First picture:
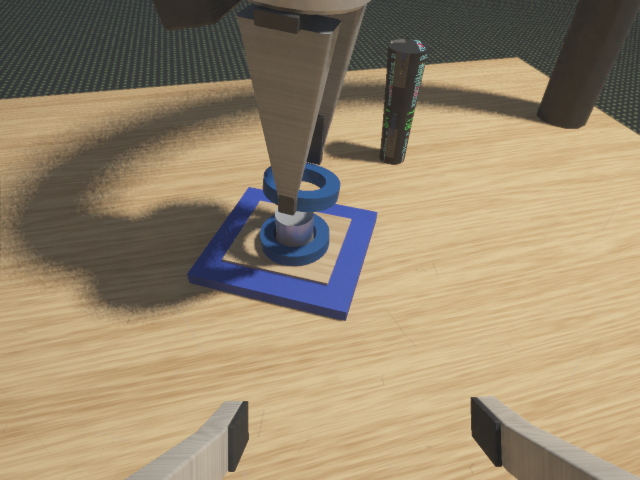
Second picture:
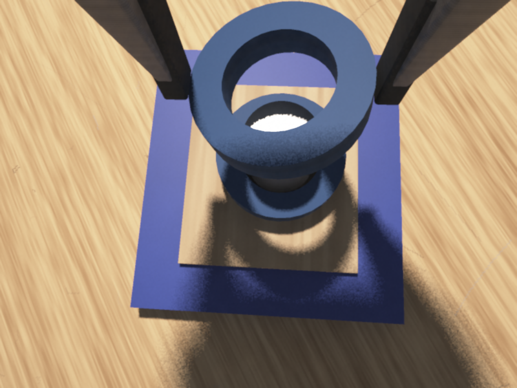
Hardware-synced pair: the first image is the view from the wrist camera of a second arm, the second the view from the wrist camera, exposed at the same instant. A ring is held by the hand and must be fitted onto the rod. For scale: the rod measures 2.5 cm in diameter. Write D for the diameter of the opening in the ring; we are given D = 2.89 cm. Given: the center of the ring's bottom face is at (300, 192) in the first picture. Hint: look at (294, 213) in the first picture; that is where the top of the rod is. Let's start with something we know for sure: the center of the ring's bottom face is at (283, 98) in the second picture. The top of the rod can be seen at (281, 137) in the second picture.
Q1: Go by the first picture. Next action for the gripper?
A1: Swing the ring's top 7.7° to the left and 7.5° nearer to the camera, pivoting on its bottom. Shift the ring 4.4 mm to the left and 1.4 mm further from the camera. Then push it straight on.
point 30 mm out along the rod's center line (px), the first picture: (293, 174)
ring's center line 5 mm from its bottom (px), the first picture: (301, 184)
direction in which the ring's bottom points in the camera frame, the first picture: [-0.15, 0.81, 0.56]
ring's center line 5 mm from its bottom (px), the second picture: (280, 87)
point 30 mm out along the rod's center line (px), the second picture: (283, 93)
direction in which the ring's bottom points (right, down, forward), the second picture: [0.20, 0.29, 0.94]
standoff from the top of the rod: 18.1 mm
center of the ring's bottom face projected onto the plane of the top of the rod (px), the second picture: (281, 123)
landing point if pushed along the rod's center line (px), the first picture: (301, 214)
